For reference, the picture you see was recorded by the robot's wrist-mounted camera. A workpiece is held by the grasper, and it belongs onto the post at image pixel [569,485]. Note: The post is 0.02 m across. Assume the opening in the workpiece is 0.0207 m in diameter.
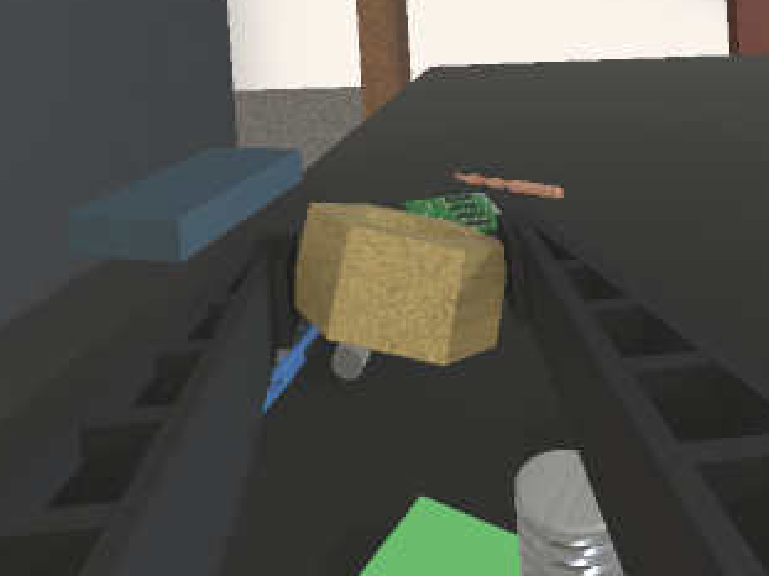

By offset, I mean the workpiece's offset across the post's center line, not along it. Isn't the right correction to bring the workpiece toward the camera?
No
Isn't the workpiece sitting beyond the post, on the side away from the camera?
No
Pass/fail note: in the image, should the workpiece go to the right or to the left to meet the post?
To the right
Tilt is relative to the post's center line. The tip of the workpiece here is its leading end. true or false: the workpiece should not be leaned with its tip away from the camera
false
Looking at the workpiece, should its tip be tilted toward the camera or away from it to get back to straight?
away
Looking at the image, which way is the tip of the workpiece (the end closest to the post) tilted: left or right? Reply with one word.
left
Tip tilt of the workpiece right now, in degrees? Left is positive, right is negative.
+14°
